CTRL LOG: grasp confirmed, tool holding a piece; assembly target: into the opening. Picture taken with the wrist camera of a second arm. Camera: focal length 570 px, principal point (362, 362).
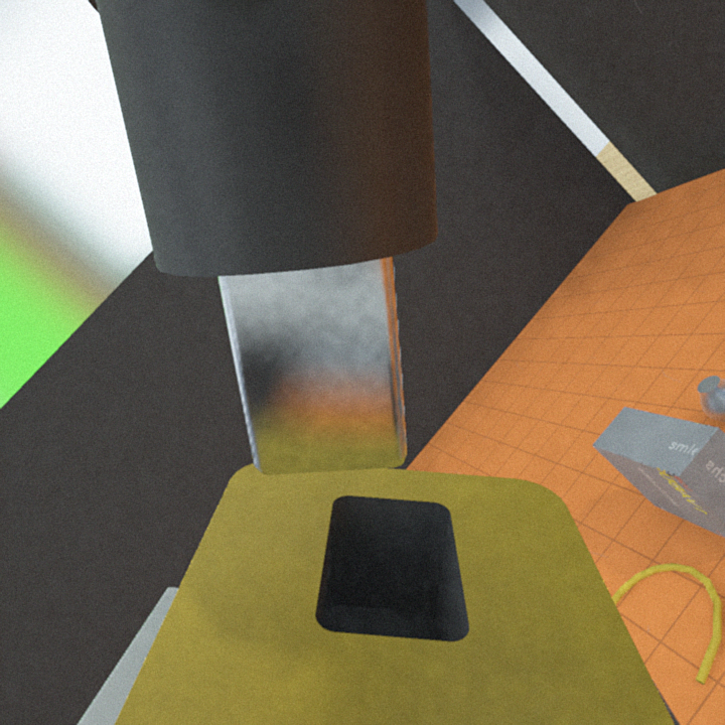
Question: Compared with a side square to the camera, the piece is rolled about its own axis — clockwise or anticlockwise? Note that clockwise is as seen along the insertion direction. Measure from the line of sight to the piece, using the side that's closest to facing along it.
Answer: Clockwise
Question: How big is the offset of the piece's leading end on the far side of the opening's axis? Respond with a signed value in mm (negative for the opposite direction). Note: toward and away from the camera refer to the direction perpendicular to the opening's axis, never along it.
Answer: -2.4
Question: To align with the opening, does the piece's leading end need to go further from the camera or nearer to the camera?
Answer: Further
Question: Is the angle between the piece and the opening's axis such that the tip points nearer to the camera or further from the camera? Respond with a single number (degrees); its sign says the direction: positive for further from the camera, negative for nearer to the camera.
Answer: 0.8
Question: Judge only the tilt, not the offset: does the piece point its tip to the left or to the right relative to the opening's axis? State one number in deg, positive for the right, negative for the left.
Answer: 9.0
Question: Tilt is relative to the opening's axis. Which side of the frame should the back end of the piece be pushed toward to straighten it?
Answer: Right
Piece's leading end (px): (339, 418)
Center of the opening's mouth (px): (391, 556)
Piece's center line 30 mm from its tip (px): (296, 66)
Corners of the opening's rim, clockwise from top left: (334, 494), (448, 503), (472, 643), (312, 630)
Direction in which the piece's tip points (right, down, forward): [0.09, 0.93, 0.36]
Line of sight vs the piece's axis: 63.5°
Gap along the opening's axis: 17.5 mm
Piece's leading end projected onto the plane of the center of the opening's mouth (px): (331, 566)
